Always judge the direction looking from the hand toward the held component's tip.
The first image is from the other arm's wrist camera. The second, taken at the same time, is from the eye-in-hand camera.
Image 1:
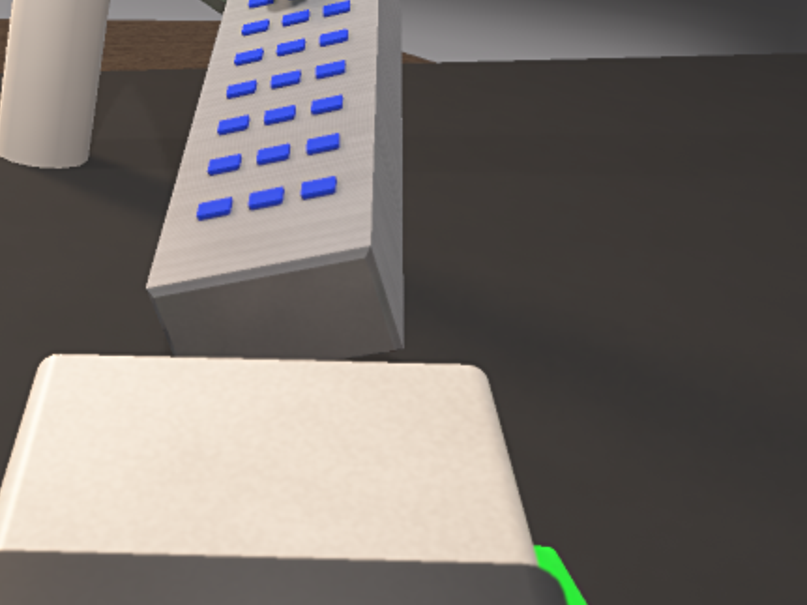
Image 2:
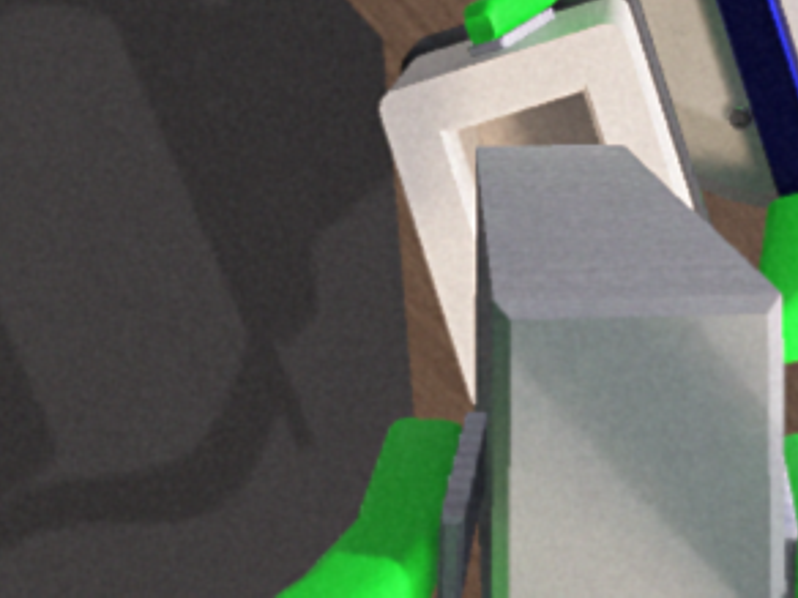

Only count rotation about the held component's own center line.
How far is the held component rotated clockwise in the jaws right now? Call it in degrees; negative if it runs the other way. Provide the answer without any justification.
-2.7
